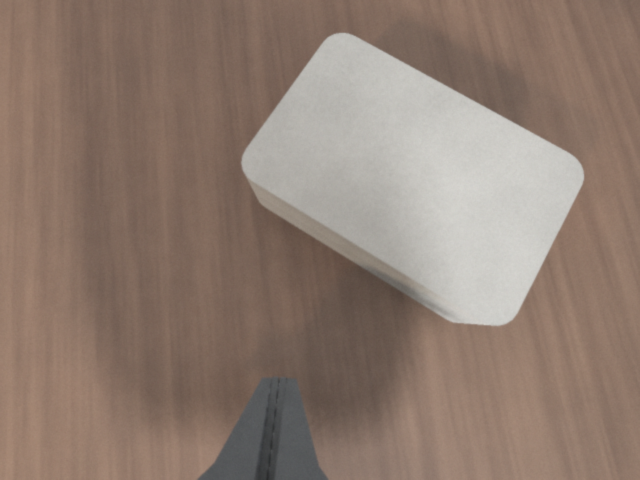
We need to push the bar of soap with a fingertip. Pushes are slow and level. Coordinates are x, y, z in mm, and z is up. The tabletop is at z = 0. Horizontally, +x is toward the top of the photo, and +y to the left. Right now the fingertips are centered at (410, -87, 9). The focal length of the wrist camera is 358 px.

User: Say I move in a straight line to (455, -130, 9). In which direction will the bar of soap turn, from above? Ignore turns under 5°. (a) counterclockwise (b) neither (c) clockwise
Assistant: a
